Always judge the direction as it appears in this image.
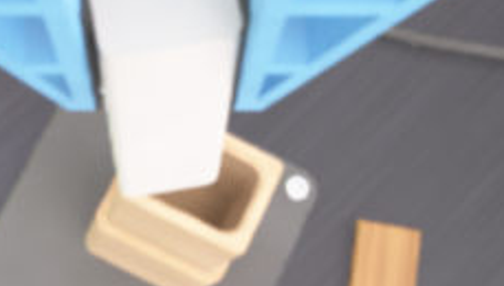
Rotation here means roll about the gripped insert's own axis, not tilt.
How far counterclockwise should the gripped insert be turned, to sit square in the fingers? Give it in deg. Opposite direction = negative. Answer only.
-10
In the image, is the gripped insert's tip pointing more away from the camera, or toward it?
away
